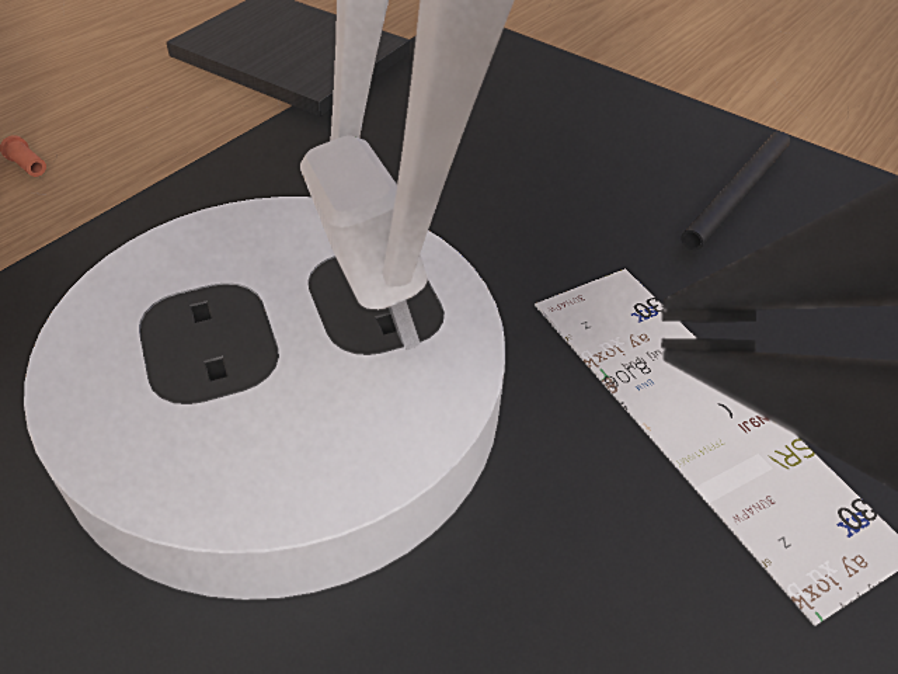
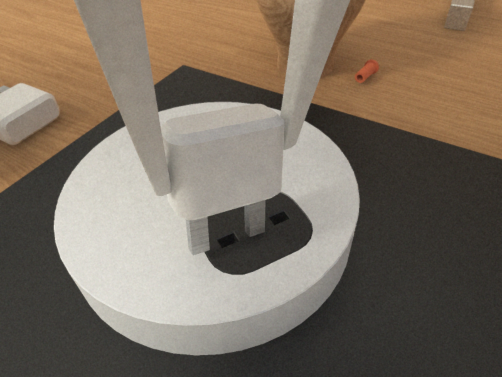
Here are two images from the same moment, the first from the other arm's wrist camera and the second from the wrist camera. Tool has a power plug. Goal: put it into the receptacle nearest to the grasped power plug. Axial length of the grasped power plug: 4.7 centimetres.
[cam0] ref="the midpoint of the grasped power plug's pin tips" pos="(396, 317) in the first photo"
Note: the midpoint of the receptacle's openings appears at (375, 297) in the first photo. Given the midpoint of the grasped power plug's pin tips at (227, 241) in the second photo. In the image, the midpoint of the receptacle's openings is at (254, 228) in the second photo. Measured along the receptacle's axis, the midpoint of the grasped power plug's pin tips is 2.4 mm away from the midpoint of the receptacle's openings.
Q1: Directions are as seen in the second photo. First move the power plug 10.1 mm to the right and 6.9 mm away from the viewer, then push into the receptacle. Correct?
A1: No. Swing the power plug's back end 3 deg to the left and 14 deg toward the viewer, pivoting on its tip. Then make that move, and guide it straight in.
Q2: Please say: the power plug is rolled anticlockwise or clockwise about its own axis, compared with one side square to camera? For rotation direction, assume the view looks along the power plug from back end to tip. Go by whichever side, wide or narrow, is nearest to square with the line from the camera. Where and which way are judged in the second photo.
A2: anticlockwise
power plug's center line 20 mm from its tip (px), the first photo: (377, 261)
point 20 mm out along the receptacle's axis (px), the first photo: (372, 243)
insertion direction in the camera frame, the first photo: [-0.03, 0.68, 0.73]
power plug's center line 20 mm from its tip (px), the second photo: (225, 194)
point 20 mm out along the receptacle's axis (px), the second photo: (252, 191)
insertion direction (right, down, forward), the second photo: [0.03, 0.70, 0.71]
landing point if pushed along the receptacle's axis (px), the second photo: (228, 245)
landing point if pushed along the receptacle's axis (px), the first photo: (396, 323)
